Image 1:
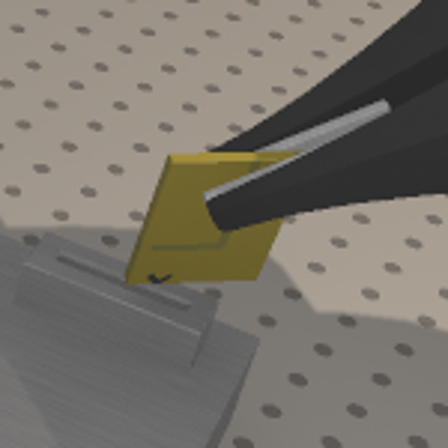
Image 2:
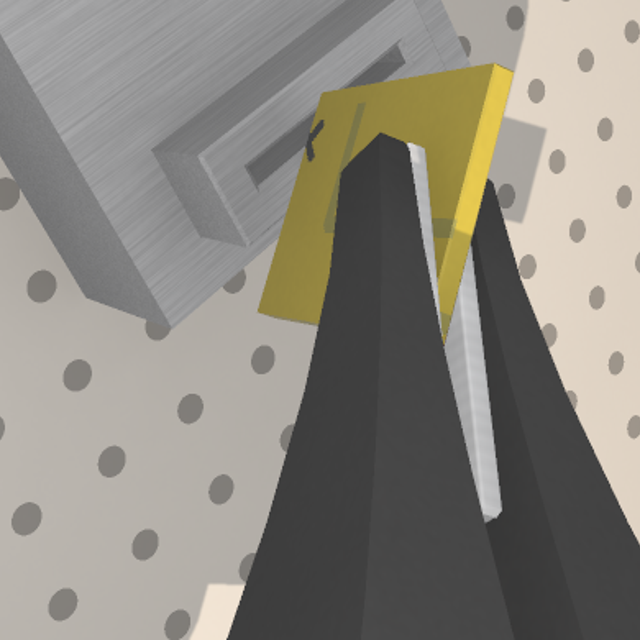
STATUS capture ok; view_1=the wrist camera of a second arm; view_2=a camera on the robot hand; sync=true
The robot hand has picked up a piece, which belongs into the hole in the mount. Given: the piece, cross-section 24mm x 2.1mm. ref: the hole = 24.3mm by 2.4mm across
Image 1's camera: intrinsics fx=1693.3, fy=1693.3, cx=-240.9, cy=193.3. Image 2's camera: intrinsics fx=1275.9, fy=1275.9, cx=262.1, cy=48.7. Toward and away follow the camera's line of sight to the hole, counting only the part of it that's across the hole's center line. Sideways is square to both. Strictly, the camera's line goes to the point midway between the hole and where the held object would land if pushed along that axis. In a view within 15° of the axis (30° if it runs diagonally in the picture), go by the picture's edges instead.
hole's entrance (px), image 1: (121, 280)
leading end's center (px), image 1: (190, 278)
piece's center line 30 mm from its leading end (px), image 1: (237, 164)
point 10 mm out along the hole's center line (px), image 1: (134, 236)
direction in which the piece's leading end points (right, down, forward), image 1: [-0.07, 0.67, 0.74]
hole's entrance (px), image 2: (334, 112)
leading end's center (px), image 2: (297, 203)
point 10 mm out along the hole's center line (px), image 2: (393, 117)
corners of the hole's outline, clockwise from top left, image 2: (251, 167), (401, 45), (409, 62), (261, 186)
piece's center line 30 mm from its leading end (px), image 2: (457, 202)
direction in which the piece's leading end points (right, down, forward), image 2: [-0.42, 0.11, 0.90]
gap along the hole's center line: 3 mm
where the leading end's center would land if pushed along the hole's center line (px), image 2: (281, 200)
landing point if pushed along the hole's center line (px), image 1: (185, 291)
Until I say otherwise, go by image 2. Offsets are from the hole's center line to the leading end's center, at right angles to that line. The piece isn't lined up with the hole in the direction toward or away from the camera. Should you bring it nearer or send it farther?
Farther
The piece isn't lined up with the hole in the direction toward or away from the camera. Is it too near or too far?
Too near
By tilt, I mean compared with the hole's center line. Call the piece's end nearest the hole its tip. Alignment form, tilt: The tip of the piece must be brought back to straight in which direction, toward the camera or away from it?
The tip must be brought back 10° toward the camera.
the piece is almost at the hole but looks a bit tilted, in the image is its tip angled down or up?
its tip is angled down.
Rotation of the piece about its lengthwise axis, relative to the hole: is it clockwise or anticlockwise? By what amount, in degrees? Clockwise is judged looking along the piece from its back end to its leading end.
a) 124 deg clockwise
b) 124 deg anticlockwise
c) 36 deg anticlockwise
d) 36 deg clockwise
c
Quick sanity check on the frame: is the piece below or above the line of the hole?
Below
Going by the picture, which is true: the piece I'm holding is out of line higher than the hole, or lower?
lower
